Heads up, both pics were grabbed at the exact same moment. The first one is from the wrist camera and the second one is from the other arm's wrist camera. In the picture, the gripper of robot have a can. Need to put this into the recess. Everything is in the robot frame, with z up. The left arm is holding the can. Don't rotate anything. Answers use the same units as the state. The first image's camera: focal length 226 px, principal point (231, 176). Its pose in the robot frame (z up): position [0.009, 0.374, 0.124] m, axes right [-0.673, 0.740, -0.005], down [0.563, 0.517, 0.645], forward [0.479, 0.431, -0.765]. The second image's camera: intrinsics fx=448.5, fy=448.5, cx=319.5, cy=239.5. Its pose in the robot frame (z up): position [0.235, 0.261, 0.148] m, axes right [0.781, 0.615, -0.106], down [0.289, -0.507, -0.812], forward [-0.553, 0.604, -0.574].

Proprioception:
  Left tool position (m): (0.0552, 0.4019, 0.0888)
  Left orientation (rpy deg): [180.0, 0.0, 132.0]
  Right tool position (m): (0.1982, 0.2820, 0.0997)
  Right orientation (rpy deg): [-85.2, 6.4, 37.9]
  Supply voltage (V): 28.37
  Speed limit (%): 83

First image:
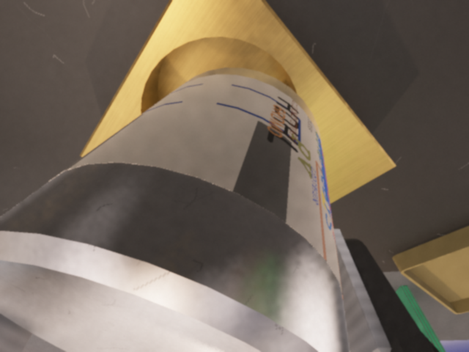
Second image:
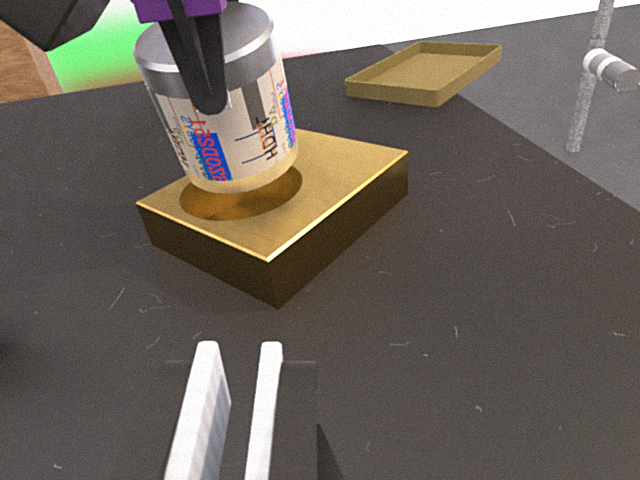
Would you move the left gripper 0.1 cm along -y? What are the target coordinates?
(0.0552, 0.4009, 0.0888)
